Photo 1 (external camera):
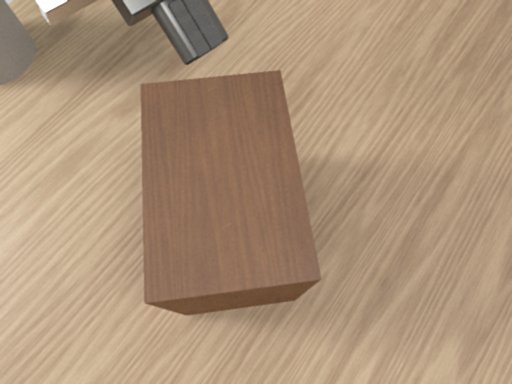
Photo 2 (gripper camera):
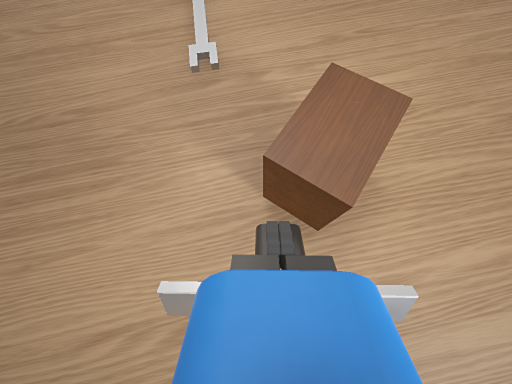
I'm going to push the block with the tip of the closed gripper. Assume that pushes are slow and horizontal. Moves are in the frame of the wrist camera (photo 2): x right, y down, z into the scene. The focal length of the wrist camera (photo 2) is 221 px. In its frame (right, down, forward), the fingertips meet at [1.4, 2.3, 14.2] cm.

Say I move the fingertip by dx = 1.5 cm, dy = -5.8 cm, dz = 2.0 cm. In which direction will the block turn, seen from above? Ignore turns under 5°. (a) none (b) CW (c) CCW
b

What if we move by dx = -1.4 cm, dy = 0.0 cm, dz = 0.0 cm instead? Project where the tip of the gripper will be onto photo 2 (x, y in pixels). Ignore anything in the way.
[255, 228]

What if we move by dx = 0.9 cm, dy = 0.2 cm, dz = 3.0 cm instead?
[285, 225]
